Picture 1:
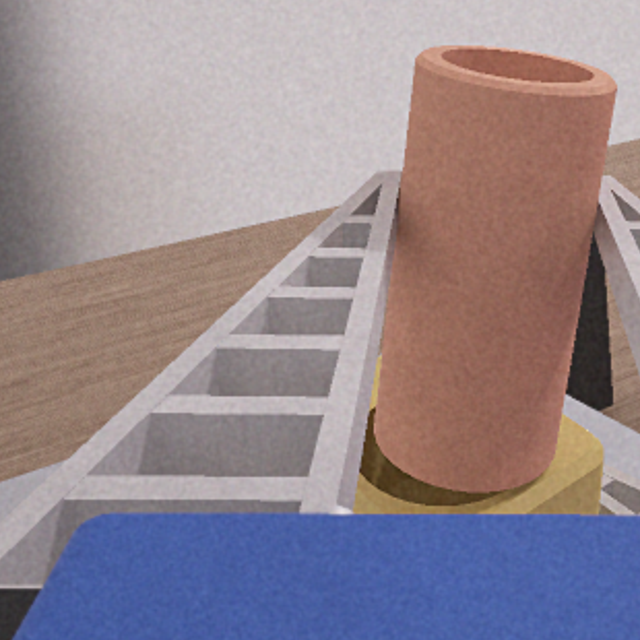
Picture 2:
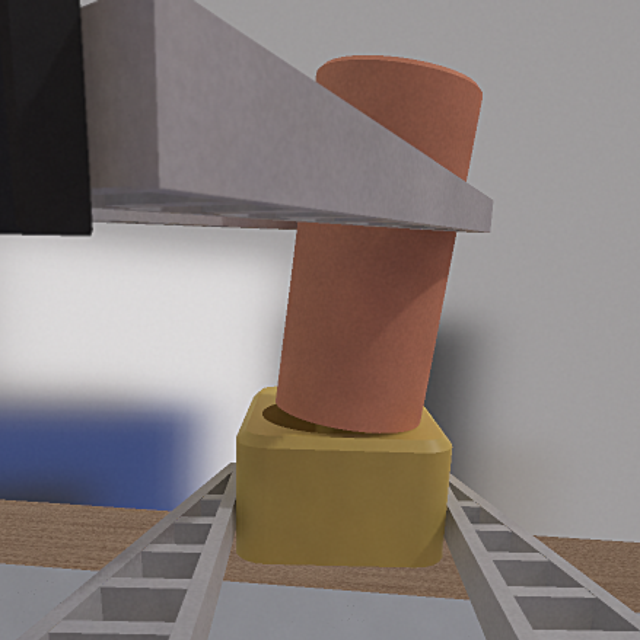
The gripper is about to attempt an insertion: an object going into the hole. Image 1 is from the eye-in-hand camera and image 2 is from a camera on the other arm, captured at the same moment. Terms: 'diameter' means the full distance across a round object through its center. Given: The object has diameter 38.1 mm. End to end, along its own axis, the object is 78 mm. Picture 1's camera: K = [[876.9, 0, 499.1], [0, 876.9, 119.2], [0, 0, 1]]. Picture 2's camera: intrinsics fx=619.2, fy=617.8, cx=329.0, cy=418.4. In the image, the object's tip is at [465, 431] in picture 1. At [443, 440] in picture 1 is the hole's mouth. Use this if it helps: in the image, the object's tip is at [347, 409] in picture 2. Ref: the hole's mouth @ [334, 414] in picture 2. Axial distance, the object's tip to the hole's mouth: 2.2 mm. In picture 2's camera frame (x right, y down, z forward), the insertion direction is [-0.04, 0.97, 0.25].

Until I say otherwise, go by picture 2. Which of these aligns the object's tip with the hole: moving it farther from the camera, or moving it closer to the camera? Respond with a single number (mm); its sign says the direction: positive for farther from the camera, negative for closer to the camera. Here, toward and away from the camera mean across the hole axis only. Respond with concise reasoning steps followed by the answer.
Picture 2: tip at [347, 409], hole at [334, 414]
Picture 1: tip at [465, 431], hole at [443, 440]
Let g be the gap along the axis, d the offset away from picture 2's camera, and s the offset to the right in picture 2
s ≈ 3.6 mm
In picture 2 it looks 1.4 mm out along the axis: 0.97 g + 0.25 d = 1.4
In picture 1 it looks 4.5 mm across the axis (right is positive): -0.61 d + 0.79 s = 4.5
Solving: g = 2.1 mm, d = -2.7 mm
Answer: 2.7

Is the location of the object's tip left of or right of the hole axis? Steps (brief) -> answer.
Tip at [347, 409], hole at [334, 414]
Gap along the axis ≈ 2.2 mm
Pushed straight in, it lands at [347, 417]
Its miss has a component of 13.6 px right
Scale that way ≈ 3.78 px/mm
Offset = 13.6 / 3.78 = 3.6 mm
Answer: Right

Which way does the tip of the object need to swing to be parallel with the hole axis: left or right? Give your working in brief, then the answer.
Tip at [347, 409]
50 mm back along its center line: [379, 210]
If it were straight, that would be at [357, 208]
The difference has a component of 21.9 px right
At about 4.16 px/mm, that's 21.9 / 4.16 = 5.3 mm
Its back end leans asin(5.3 / 50) = 6° that way, so its tip points left
Answer: Right

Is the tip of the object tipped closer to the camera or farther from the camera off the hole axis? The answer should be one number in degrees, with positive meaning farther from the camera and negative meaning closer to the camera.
1
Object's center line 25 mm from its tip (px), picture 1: [481, 323]
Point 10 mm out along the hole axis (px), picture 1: [444, 399]
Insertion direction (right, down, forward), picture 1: [-0.04, 0.96, 0.29]
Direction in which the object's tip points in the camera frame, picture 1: [-0.13, 0.96, 0.24]
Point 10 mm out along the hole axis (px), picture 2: [335, 377]
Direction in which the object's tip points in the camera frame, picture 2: [-0.14, 0.95, 0.27]
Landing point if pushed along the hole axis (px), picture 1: [465, 440]
